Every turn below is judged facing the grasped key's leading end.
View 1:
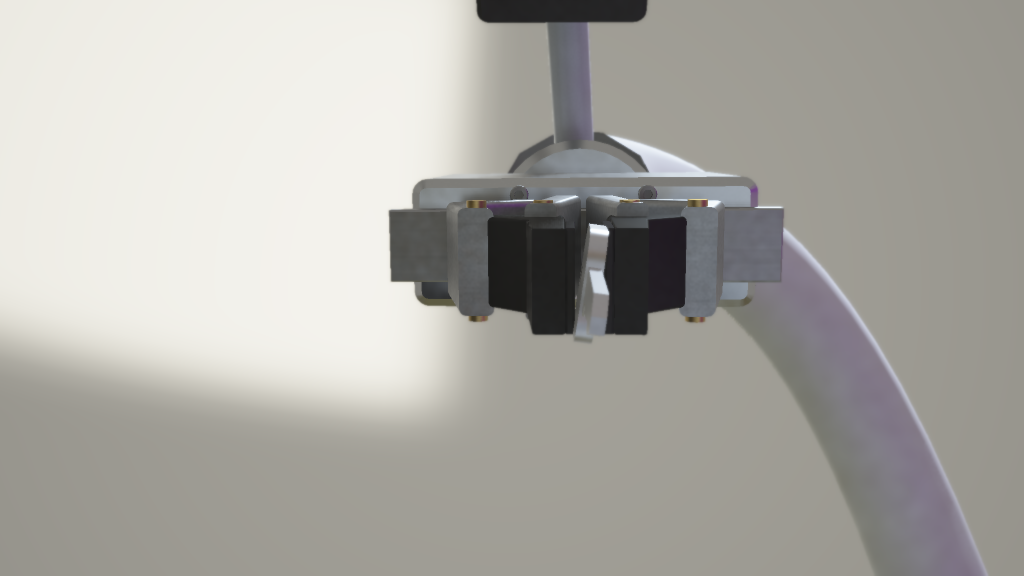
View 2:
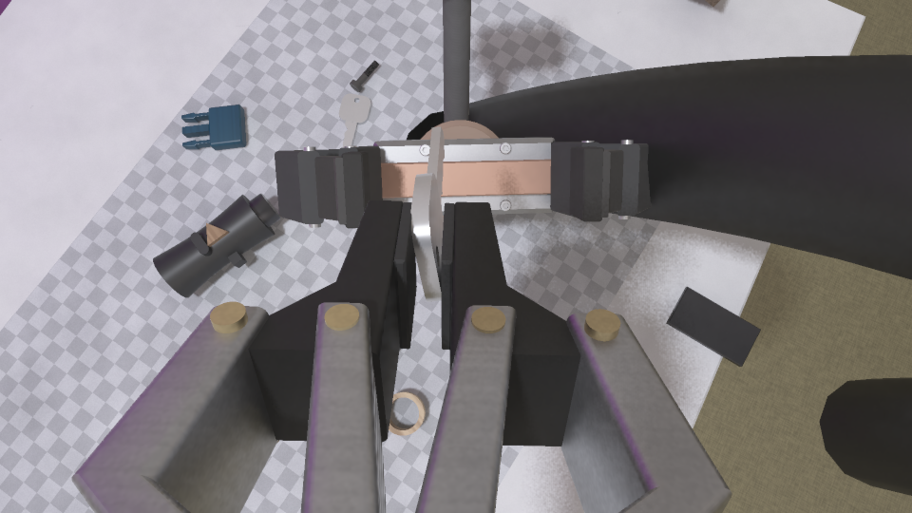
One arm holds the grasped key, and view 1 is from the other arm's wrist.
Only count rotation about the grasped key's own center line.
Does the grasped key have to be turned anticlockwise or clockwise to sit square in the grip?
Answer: anticlockwise
